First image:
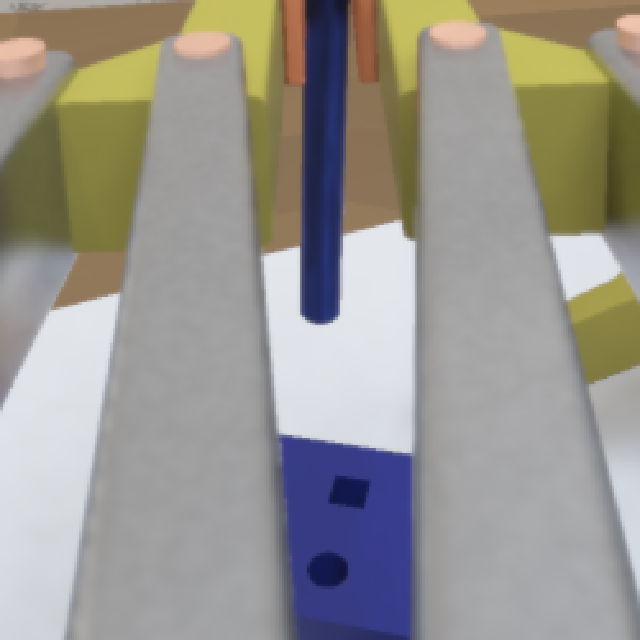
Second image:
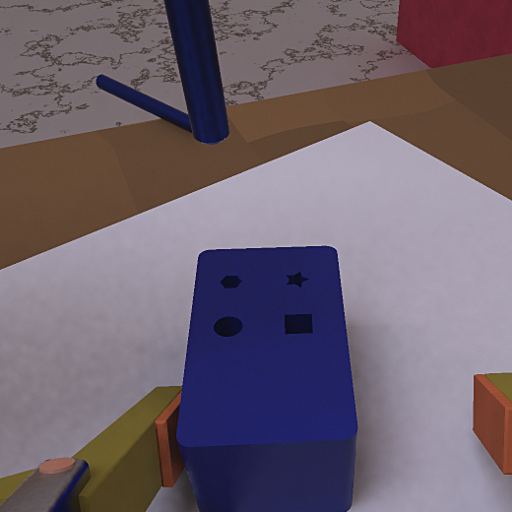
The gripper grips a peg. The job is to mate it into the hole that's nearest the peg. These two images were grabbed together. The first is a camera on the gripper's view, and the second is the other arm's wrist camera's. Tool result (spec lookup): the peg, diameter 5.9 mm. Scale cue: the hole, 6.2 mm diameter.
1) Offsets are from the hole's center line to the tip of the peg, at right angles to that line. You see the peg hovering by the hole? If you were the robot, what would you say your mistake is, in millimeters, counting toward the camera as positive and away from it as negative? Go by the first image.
-2.3 mm
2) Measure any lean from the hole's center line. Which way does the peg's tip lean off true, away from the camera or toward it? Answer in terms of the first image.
Away
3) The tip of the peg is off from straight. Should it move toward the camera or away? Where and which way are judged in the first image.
toward
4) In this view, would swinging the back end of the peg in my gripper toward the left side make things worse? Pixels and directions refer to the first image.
No
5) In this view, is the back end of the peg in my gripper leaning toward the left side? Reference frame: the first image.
No
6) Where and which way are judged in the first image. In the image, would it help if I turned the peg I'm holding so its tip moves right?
Yes
